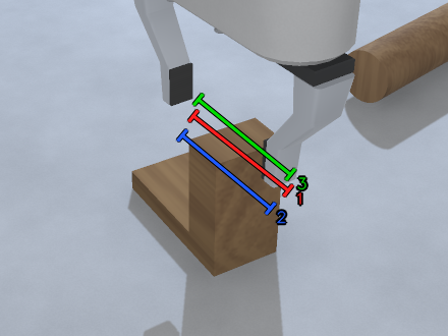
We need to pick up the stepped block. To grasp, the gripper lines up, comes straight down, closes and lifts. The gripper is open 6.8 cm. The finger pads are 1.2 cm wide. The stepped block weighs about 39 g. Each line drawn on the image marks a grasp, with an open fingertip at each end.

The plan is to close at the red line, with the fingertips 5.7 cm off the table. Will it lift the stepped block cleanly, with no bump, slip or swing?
Yes
